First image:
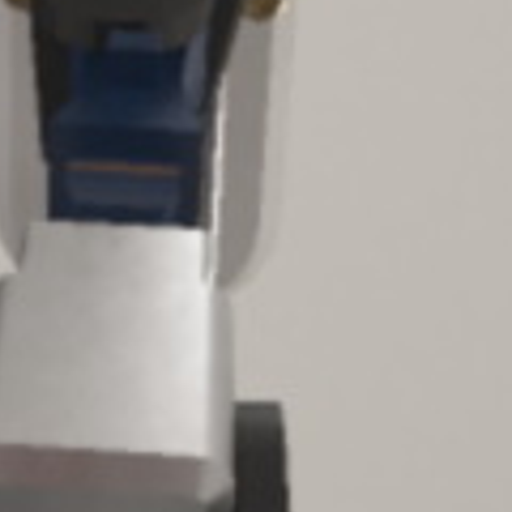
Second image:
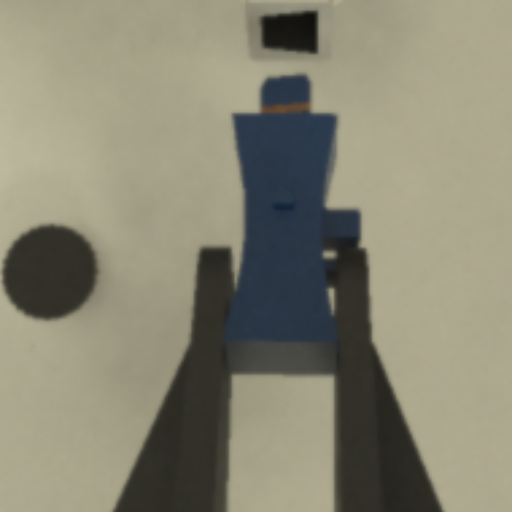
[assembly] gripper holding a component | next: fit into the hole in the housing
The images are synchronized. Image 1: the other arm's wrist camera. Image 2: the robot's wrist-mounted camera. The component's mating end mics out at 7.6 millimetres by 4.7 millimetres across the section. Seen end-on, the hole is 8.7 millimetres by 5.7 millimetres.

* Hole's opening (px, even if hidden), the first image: (114, 281)
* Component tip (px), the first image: (119, 229)
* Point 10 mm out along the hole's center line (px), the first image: (122, 196)
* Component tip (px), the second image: (286, 88)
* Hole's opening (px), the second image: (289, 32)
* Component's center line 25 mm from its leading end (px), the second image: (281, 352)
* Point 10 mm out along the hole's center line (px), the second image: (288, 124)
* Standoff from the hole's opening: 6.2 mm
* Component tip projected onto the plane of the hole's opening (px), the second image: (287, 32)
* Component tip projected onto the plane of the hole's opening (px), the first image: (114, 284)
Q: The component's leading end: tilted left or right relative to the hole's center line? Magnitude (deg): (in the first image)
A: 0°
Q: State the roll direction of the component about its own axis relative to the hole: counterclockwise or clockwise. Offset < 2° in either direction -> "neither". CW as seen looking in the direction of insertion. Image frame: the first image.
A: neither
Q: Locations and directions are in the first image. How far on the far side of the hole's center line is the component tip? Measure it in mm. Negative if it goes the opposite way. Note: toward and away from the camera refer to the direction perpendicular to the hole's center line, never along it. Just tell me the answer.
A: 0.2
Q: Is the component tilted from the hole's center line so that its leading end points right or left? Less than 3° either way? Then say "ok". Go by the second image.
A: ok
